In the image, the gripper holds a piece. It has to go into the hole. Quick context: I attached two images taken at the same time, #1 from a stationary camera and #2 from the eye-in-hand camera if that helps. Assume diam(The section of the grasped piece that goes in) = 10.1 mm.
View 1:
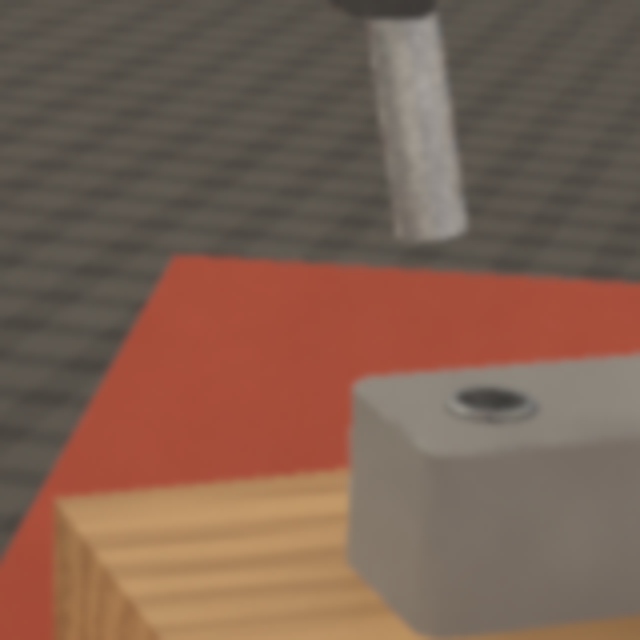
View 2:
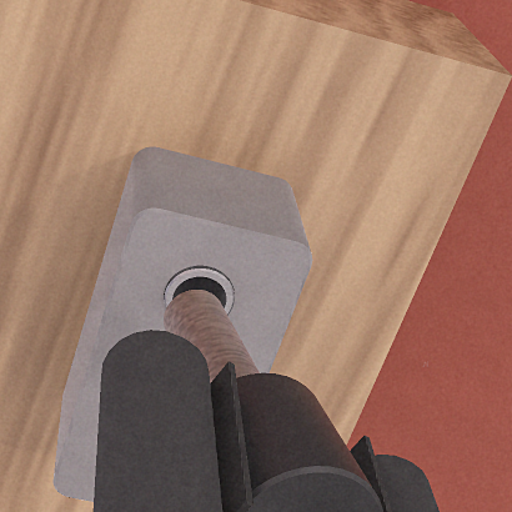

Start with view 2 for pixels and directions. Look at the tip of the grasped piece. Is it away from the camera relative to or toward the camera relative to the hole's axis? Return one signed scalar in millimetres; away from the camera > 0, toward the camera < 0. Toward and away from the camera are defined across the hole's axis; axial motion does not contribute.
-15.0
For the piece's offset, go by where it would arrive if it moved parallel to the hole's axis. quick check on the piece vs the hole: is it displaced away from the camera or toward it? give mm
toward the camera, 15.0 mm
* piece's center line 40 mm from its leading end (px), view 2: [264, 463]
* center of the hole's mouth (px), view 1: [491, 399]
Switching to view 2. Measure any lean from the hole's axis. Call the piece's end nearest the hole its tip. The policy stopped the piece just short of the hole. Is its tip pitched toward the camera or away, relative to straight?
Its tip is pitched away from the camera.
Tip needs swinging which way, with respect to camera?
Toward the camera.
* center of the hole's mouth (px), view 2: [199, 299]
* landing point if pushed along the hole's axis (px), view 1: [423, 421]
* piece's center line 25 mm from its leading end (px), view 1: [408, 61]
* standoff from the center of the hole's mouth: 28.5 mm
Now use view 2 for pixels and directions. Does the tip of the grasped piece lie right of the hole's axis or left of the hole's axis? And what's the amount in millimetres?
left, 1.3 mm
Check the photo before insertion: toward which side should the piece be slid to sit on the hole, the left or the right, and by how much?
The right, 1.3 mm
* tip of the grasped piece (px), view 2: [193, 317]
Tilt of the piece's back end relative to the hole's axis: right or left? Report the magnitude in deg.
right, 11.0°
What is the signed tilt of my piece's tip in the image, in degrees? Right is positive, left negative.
-11.0°
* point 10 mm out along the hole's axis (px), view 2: [202, 328]
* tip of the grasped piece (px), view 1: [432, 233]
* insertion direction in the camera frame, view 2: [-0.04, -0.43, 0.90]
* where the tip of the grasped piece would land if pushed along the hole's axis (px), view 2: [186, 233]
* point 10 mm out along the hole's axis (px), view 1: [495, 336]
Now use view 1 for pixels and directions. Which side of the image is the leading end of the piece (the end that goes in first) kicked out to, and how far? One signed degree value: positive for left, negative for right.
-10.5°
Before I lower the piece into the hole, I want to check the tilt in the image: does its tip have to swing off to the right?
No
